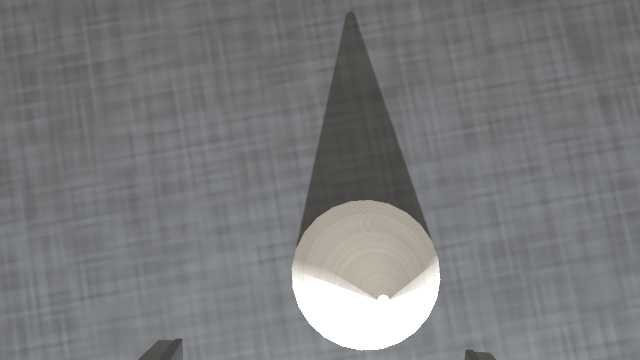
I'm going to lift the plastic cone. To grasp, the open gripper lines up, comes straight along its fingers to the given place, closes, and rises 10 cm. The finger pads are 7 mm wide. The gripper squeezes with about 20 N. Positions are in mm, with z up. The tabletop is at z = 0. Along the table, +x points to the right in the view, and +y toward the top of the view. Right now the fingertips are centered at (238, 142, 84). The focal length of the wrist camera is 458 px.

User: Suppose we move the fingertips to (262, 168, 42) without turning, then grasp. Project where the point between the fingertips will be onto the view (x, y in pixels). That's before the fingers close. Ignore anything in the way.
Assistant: (389, 245)

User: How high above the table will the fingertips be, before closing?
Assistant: 42 mm

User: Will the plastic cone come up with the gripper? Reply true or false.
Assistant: false
